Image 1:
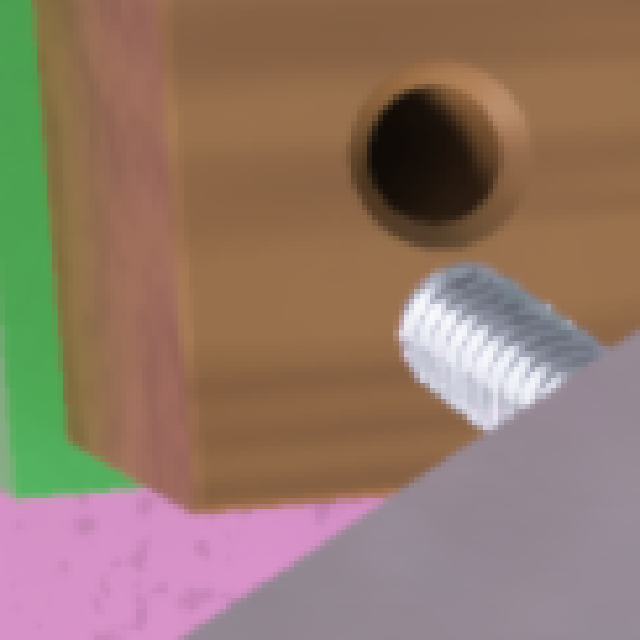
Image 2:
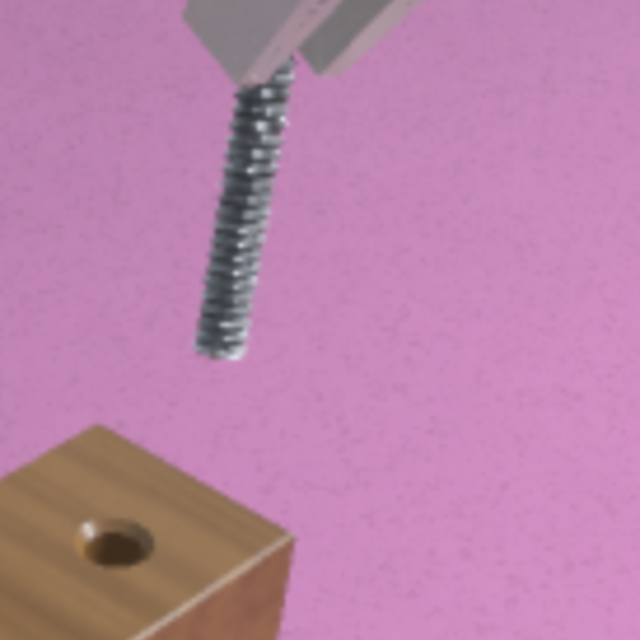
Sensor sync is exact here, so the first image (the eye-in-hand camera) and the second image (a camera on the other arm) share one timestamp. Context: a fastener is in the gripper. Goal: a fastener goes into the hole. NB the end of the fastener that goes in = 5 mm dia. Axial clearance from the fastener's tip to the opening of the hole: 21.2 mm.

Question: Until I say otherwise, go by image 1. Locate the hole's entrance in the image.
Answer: (441, 155)
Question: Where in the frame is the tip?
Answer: (458, 324)
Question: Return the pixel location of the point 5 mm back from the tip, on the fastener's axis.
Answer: (517, 368)
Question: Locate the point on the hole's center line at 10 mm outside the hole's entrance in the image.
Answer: (515, 164)
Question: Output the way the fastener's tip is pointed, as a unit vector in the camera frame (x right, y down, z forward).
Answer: [-0.54, -0.38, 0.76]
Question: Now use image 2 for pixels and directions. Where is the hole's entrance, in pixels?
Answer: (114, 542)
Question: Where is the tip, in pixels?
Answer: (218, 352)
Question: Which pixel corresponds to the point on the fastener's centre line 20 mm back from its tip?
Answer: (260, 107)
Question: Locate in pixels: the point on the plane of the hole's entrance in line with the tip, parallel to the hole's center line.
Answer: (194, 548)
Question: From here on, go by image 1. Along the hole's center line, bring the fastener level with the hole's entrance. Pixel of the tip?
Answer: (308, 283)
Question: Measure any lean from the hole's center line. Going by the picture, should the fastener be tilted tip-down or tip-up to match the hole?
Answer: tip-down
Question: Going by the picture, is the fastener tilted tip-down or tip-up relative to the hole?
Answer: tip-up
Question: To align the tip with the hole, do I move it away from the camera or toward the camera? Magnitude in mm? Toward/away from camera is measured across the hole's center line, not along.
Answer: away, 4.8 mm
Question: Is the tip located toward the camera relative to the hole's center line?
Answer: yes
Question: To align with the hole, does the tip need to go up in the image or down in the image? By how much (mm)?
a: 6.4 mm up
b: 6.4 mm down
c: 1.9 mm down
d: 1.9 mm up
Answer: a
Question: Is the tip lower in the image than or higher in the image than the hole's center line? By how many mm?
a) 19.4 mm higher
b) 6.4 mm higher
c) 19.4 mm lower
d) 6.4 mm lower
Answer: d
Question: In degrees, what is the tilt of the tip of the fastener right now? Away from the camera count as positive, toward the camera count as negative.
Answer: -10°
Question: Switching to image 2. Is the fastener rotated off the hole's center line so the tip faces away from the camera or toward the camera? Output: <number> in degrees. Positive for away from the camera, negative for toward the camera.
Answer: -15
